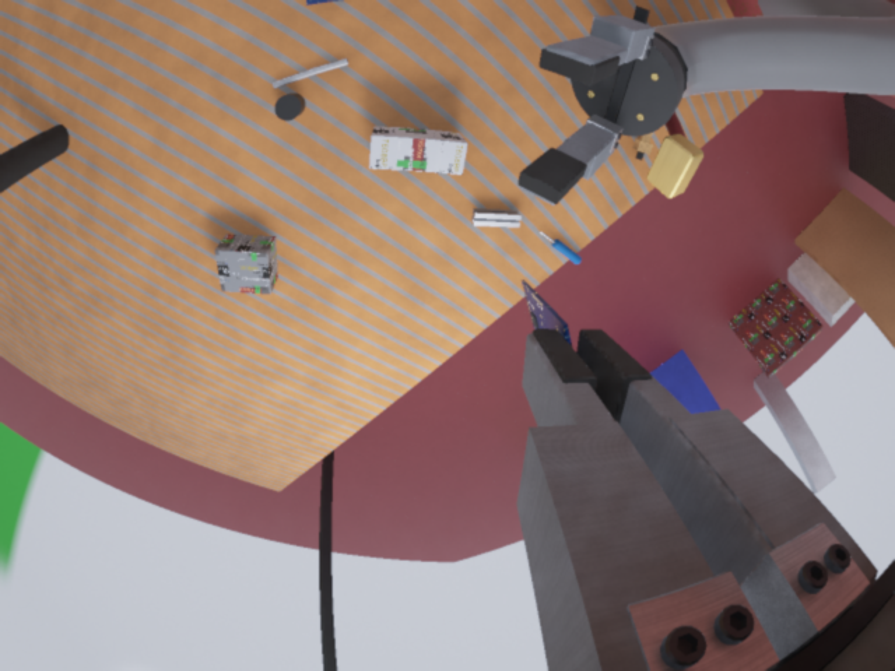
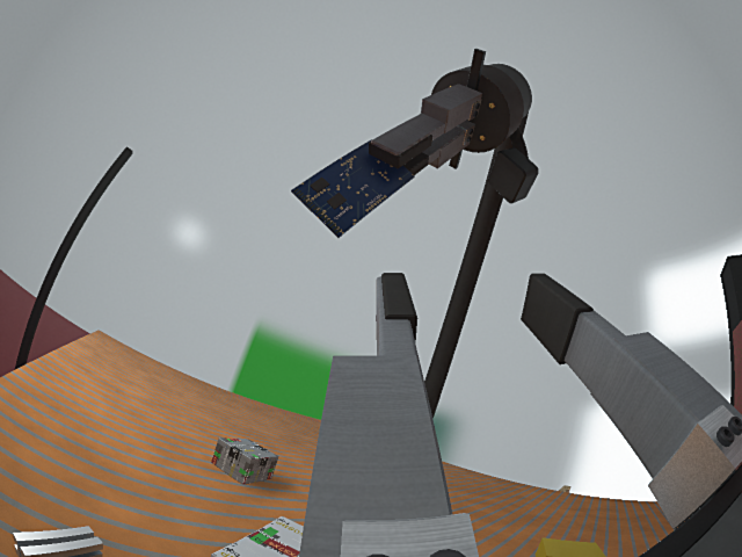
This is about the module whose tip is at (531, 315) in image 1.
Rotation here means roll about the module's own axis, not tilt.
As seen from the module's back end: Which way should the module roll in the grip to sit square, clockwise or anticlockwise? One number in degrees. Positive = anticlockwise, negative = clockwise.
-18
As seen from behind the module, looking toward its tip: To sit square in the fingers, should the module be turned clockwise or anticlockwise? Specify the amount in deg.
18° clockwise
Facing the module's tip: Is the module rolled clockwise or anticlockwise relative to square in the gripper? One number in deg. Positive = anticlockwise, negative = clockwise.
-18
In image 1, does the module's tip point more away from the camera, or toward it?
away
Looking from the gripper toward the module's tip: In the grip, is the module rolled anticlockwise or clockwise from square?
anticlockwise
